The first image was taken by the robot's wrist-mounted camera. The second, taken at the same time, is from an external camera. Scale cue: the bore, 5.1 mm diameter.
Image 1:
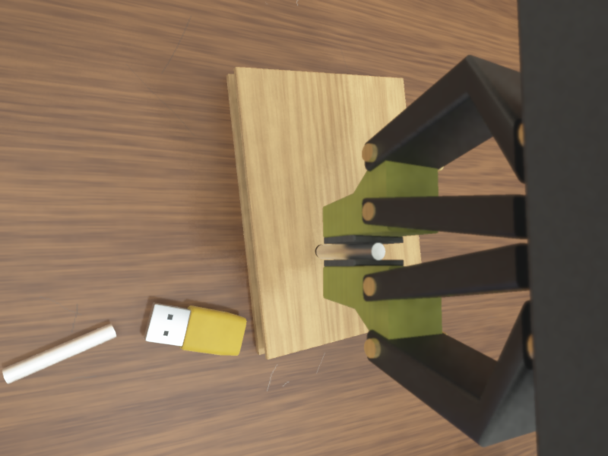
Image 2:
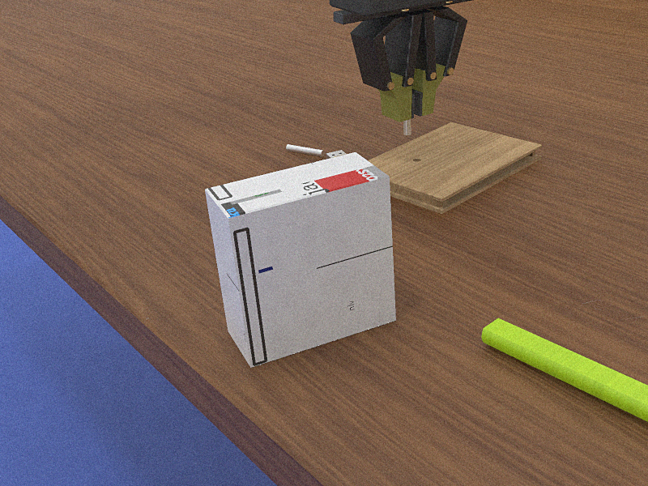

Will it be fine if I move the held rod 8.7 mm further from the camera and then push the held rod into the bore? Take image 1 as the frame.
Yes. It's already straight, so go ahead.
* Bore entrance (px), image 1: [320, 251]
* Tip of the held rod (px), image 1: [322, 251]
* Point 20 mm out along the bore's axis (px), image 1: [350, 252]
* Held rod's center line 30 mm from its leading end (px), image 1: [377, 251]
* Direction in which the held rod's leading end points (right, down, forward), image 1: [-0.48, 0.05, 0.88]
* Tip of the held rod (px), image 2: [407, 134]
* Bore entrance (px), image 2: [416, 160]
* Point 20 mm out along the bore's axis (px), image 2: [415, 131]
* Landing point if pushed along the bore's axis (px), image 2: [408, 156]
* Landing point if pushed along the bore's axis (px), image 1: [300, 250]
